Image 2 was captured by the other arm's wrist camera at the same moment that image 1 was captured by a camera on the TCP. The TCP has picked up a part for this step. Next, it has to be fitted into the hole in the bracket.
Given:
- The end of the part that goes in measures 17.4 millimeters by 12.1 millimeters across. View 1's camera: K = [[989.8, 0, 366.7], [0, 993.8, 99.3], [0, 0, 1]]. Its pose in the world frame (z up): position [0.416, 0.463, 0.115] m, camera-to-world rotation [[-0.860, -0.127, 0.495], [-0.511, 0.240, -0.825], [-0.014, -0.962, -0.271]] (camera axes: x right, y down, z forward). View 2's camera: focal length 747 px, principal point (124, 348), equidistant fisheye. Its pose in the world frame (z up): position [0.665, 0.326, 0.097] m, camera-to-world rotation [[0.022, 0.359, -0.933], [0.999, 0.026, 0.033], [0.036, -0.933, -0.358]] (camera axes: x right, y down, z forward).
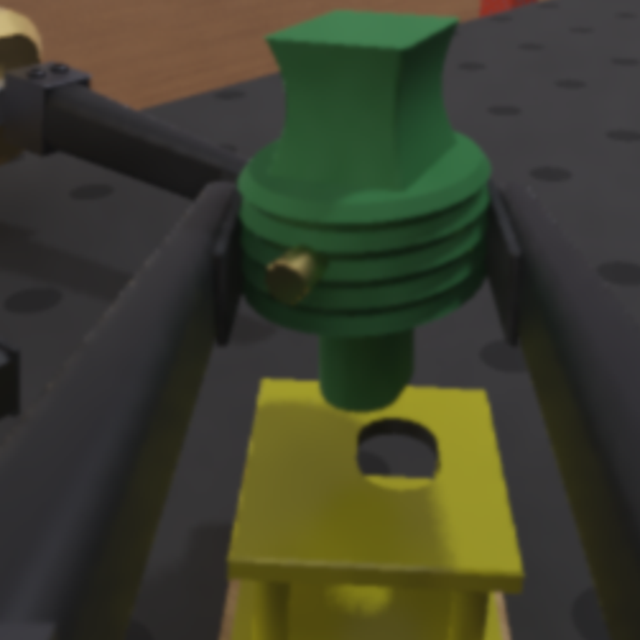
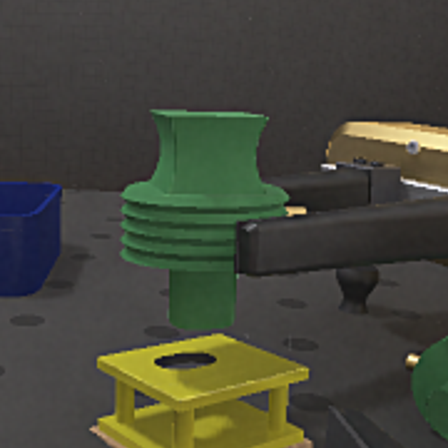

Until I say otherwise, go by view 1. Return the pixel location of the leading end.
(367, 383)
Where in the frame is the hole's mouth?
(398, 451)
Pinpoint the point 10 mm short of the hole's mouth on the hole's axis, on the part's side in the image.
(402, 393)
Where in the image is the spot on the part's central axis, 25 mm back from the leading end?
(367, 224)
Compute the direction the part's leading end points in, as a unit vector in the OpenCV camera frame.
[0.00, 0.97, 0.24]
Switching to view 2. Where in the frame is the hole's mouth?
(185, 360)
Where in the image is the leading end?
(201, 321)
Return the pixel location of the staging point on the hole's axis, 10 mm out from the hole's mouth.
(186, 324)
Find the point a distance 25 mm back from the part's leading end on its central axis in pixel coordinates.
(205, 227)
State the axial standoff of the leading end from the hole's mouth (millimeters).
12
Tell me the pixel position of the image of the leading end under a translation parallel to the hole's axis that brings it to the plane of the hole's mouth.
(200, 365)
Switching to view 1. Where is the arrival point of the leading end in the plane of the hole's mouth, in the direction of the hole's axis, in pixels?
(362, 452)
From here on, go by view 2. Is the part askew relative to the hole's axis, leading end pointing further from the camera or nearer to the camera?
Further
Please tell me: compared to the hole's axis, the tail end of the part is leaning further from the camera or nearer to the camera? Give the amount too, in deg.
4 degrees nearer
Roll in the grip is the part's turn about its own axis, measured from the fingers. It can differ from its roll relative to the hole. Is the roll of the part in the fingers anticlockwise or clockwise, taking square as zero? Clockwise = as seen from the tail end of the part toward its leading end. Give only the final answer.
Clockwise
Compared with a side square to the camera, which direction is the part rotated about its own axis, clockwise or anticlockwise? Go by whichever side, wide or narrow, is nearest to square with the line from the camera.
Anticlockwise
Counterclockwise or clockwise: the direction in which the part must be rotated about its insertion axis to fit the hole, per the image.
counterclockwise
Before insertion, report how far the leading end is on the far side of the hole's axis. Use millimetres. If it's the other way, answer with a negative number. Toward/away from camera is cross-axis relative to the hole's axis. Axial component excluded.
-4
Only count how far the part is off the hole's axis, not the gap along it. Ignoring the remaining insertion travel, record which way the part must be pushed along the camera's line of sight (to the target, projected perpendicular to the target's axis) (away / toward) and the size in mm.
Away, 4 mm
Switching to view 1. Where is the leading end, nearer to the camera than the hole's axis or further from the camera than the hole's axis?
Nearer
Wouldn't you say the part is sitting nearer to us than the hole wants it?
Yes
